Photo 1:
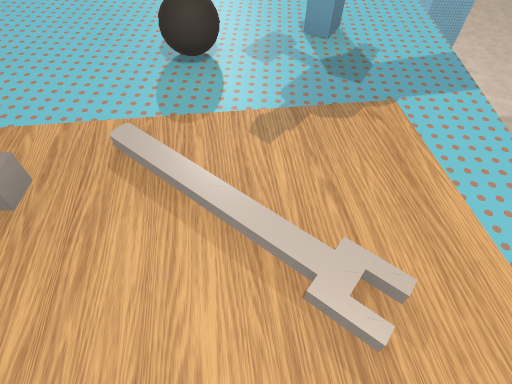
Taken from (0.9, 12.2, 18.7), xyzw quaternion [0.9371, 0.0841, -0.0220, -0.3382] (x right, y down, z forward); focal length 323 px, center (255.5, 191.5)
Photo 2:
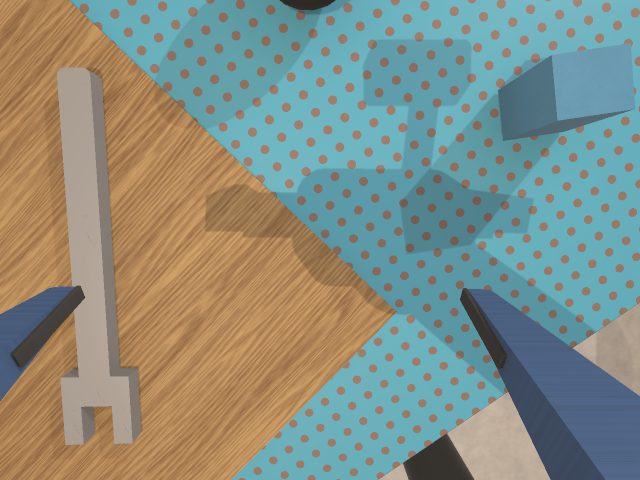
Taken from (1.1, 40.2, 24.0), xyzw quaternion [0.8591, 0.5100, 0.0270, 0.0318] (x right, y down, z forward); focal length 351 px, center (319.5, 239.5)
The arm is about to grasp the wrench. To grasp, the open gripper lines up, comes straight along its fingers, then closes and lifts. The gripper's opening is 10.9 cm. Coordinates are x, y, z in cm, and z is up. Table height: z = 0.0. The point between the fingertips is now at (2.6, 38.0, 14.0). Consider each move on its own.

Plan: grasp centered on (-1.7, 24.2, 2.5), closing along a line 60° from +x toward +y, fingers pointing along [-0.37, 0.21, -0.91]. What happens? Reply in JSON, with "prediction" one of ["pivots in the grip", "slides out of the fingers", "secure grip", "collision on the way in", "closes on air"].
{"prediction": "closes on air"}

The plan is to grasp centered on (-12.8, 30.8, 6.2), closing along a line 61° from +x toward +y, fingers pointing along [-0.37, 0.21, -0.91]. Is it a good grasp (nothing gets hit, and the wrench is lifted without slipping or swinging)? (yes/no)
no

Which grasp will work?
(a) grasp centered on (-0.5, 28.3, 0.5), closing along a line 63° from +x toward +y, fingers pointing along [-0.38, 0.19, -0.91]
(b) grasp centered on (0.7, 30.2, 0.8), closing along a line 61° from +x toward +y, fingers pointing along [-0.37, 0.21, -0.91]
(a)

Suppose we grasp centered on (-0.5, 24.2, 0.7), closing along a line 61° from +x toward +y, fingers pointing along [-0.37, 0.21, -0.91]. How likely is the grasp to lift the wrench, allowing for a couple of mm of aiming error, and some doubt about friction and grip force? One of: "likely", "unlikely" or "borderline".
likely

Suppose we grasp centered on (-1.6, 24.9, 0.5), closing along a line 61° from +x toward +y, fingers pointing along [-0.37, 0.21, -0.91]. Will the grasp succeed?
Yes.

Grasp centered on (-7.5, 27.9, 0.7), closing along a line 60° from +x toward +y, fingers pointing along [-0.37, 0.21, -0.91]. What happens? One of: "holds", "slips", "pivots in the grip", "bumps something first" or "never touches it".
pivots in the grip

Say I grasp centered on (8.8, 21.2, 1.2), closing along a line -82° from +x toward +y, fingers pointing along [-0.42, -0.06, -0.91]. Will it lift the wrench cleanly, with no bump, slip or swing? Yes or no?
No

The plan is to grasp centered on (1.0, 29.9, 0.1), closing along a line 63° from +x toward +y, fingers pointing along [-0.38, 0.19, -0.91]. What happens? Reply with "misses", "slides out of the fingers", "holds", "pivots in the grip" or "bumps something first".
bumps something first

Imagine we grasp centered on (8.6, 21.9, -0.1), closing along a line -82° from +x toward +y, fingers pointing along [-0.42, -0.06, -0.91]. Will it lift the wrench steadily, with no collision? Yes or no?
No
